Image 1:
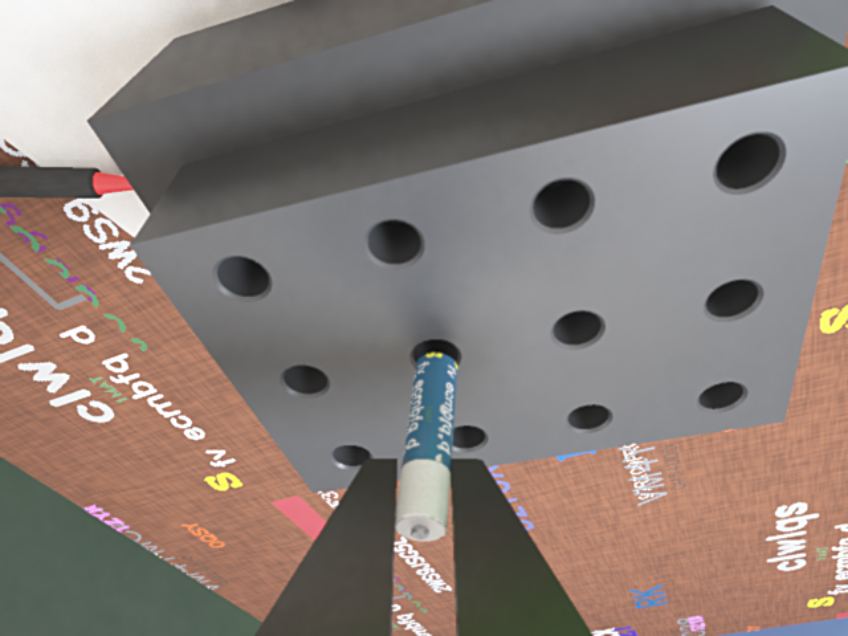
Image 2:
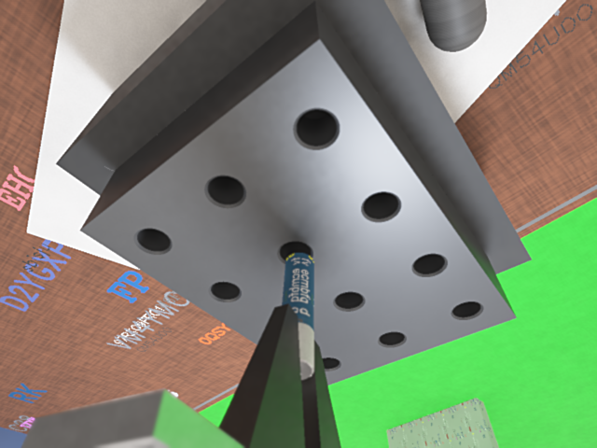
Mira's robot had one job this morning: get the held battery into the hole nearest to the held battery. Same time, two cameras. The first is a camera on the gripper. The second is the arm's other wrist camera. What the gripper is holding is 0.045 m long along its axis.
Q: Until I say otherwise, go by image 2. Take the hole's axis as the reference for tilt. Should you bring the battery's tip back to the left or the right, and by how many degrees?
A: The left, 2°
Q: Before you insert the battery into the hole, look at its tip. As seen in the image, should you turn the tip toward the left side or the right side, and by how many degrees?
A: The left side, 2 degrees
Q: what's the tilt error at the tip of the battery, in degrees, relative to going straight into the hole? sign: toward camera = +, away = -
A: -5°
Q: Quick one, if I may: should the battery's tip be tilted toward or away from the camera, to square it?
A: Toward
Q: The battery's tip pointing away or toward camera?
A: away
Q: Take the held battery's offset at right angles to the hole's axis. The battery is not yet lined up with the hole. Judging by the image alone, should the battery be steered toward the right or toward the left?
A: Toward the left
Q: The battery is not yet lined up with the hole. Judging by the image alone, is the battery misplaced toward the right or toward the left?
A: Toward the right
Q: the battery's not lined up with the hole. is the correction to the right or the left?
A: to the left
